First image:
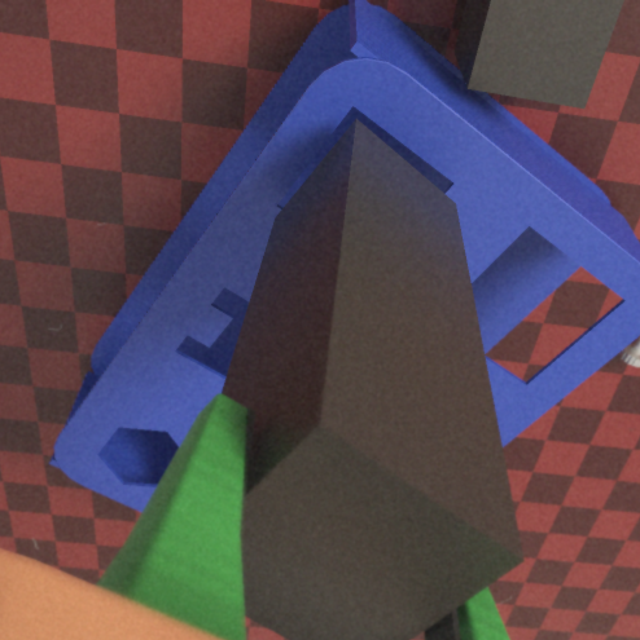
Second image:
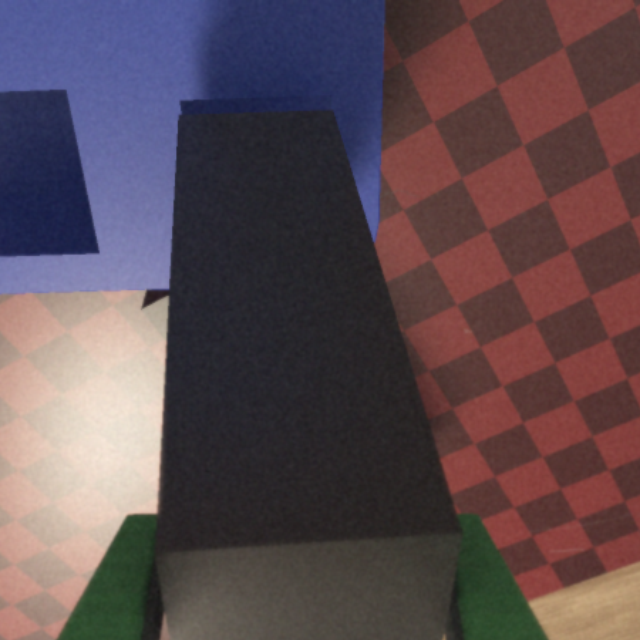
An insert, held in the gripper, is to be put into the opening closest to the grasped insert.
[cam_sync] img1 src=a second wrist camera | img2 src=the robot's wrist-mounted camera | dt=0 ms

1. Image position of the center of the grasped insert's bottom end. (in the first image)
(364,210)

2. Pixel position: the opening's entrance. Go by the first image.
(364,194)

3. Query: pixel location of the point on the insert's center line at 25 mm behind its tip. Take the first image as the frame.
(362,246)

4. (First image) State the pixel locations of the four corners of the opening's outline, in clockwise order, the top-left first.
(353,105), (454,183), (374,271), (276,206)

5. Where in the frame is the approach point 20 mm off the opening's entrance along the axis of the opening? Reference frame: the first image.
(366,226)

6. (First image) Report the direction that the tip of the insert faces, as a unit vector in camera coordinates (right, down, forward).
[0.05, -0.57, 0.82]

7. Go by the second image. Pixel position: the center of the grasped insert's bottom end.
(258,185)

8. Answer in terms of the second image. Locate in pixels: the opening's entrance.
(260,171)

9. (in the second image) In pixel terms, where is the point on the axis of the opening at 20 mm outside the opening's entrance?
(257,203)

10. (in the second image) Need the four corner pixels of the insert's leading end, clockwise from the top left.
(178,114), (333,109), (329,247), (191,253)

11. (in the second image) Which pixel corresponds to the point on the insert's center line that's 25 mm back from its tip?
(264,233)

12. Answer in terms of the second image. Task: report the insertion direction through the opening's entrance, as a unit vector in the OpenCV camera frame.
[0.00, -0.64, 0.77]

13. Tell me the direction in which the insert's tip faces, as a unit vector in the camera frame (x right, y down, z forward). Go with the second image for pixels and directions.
[-0.09, -0.66, 0.75]

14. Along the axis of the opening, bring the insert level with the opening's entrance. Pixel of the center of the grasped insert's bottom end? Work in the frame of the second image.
(260,169)

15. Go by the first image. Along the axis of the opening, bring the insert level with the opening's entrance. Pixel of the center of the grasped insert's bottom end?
(363,195)

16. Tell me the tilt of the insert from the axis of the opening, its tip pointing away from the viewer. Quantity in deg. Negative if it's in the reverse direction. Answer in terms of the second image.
-1

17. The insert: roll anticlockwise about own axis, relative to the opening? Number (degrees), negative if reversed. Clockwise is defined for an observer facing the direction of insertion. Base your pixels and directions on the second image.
-2

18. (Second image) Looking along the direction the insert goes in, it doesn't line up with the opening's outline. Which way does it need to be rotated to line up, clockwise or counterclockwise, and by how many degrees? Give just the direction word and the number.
counterclockwise 2

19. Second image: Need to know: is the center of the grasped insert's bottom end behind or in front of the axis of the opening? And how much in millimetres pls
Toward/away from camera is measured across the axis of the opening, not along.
0.3 mm in front

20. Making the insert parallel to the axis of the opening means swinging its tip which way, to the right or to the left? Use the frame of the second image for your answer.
right

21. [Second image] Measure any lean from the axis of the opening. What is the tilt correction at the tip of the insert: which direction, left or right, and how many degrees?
Right, 5°

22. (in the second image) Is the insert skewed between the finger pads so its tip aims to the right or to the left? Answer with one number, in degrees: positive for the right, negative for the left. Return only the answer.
-5
